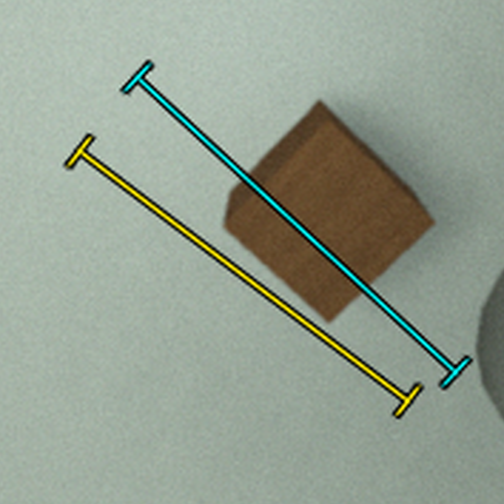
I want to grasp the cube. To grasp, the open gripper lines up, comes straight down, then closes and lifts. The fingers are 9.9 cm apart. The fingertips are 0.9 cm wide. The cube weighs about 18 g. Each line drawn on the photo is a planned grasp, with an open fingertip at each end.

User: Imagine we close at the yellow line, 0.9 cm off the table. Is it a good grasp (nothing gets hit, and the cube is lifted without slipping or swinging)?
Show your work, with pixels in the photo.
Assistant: Open fingertips: (79, 151) and (407, 400)
Way in: clear.
Between the pads: nothing. They close 0.5 cm to the side of it.
Answer: No
